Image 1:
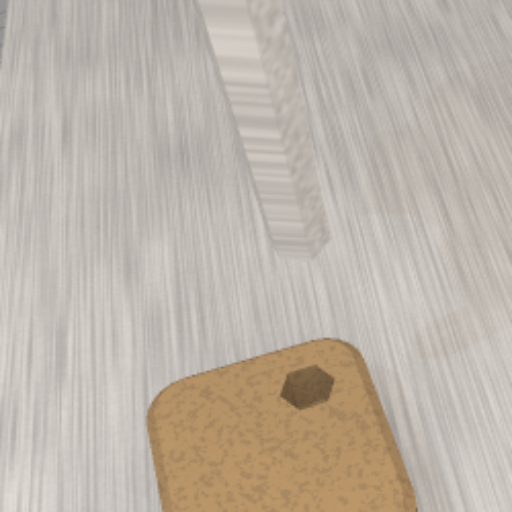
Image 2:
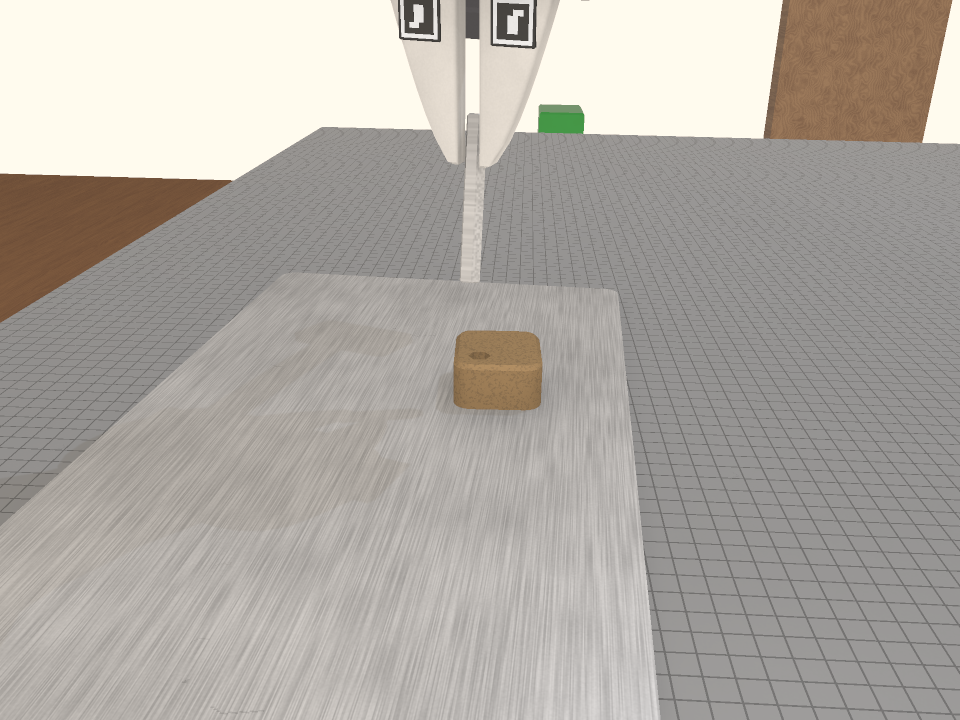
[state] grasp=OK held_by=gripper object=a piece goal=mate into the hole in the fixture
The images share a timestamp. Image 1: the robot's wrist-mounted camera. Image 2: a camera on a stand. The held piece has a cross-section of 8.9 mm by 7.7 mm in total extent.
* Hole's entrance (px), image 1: [307, 387]
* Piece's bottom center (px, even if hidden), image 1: [299, 239]
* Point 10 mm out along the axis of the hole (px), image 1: [297, 351]
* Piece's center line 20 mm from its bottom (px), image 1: [276, 150]
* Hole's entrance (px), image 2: [479, 355]
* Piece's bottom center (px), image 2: [469, 282]
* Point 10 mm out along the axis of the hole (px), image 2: [479, 333]
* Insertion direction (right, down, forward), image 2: [-0.02, 0.92, 0.38]
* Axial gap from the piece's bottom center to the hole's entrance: 32.6 mm
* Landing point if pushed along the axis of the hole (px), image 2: [468, 356]
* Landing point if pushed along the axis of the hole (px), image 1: [332, 373]
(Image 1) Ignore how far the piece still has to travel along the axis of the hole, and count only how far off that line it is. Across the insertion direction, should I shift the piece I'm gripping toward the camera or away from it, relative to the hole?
I should shift it toward the camera.
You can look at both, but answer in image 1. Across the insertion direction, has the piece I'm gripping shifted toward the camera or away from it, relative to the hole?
It has shifted away from the camera.
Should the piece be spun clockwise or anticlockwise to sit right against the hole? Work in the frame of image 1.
anticlockwise
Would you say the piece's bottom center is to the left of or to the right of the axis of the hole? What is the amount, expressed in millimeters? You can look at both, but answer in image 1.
Right, 4.5 mm
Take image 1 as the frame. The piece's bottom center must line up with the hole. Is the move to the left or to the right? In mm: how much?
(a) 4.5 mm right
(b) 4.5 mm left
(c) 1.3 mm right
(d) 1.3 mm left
b
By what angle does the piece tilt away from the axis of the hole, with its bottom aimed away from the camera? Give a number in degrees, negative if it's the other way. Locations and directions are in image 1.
12
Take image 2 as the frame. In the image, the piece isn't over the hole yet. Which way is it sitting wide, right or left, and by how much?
Left, 4.6 mm
